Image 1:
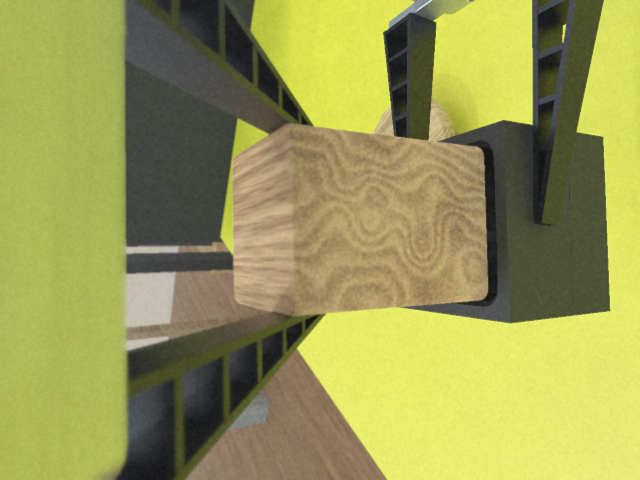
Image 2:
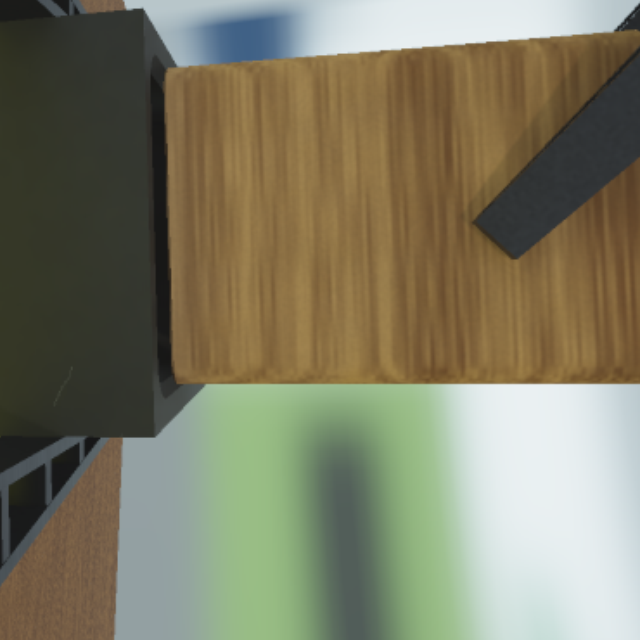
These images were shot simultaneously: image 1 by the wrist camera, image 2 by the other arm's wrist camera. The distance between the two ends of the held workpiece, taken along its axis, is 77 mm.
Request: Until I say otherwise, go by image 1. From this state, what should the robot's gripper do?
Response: It's lined up and straight, so push it straight in.
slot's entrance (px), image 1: (436, 227)
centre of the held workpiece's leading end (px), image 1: (433, 227)
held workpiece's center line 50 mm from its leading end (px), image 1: (327, 225)
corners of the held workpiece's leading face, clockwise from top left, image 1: (390, 170), (484, 144), (489, 301), (393, 291)
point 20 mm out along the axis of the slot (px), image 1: (397, 226)
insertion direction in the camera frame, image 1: [0.88, 0.00, 0.47]
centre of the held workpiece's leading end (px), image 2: (189, 233)
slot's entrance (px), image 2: (181, 233)
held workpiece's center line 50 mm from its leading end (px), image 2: (442, 223)
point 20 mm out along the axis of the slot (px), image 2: (278, 229)
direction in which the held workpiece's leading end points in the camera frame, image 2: [-0.98, 0.03, 0.20]
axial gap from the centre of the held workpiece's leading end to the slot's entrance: 1.8 mm
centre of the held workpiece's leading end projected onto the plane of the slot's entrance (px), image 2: (181, 233)
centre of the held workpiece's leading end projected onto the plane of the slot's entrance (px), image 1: (436, 227)
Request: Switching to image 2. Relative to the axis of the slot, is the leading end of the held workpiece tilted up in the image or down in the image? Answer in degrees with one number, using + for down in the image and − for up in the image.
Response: 0
